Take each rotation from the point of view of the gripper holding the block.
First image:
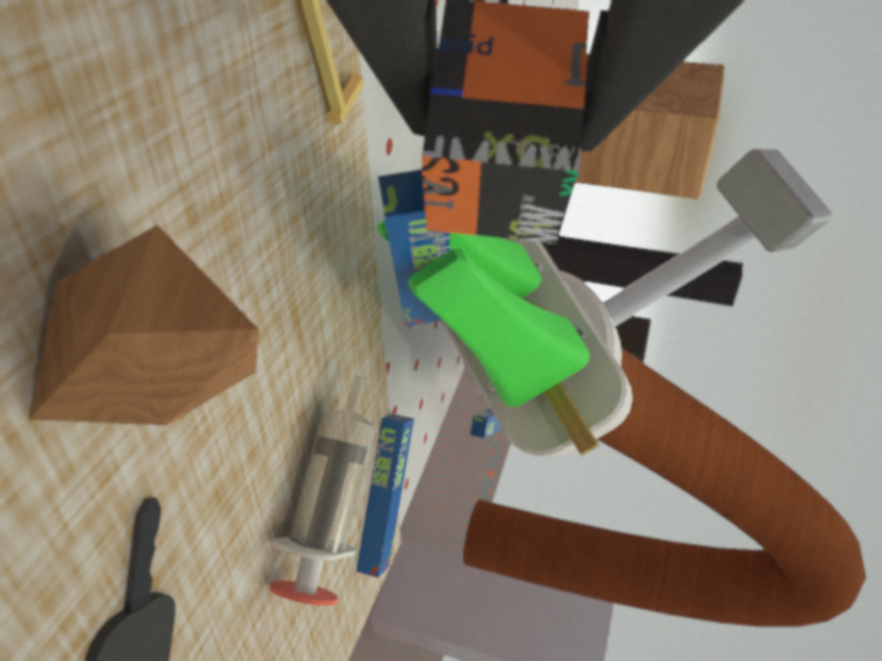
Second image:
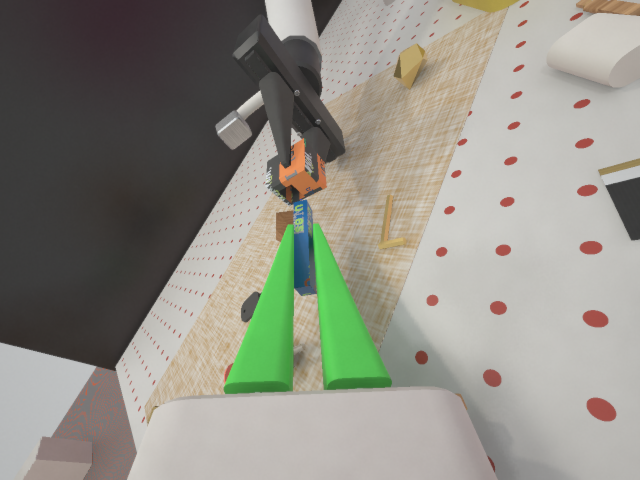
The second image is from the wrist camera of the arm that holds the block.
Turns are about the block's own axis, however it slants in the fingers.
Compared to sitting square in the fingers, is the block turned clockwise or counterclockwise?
Counterclockwise
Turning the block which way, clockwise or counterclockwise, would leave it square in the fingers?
Clockwise
